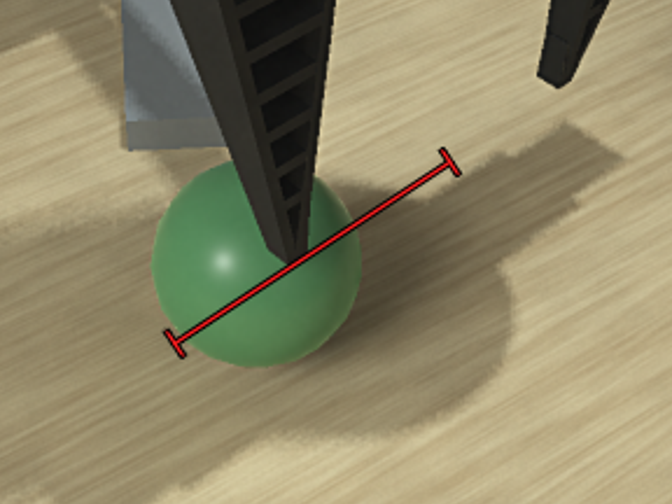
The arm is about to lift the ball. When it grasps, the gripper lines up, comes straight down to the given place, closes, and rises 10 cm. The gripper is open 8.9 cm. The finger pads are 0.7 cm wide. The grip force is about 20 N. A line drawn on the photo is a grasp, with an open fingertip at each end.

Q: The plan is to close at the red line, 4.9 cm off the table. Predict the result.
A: The fingers miss it, and close on air.
